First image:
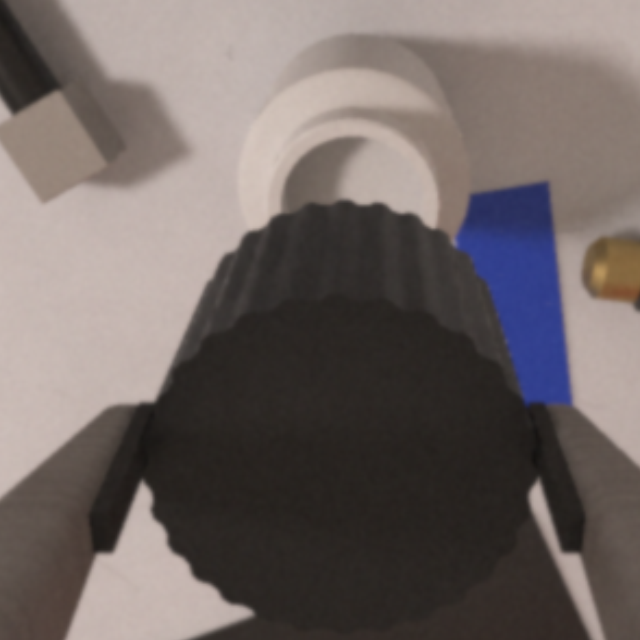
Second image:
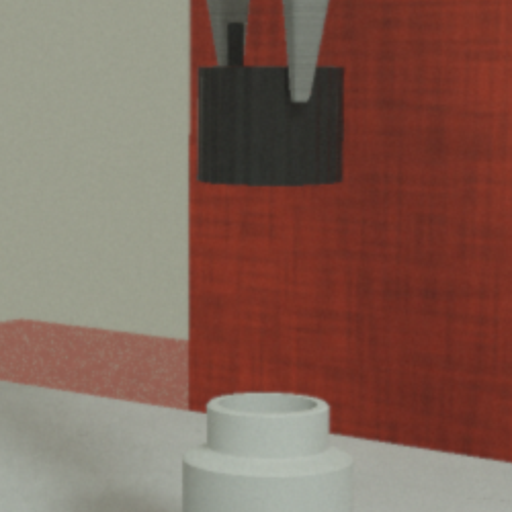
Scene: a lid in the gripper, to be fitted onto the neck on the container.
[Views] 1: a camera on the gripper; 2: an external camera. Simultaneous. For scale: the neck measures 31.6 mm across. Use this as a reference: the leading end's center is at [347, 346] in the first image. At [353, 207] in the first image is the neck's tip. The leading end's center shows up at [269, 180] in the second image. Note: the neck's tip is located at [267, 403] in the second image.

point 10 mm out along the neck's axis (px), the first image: [352, 225]
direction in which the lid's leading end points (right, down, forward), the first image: [0.01, -0.38, 0.93]
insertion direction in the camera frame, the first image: [0.00, -0.38, 0.93]
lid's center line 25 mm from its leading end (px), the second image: [270, 82]
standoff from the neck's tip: 58.0 mm
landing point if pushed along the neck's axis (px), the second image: [267, 403]
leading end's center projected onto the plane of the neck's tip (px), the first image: [353, 208]
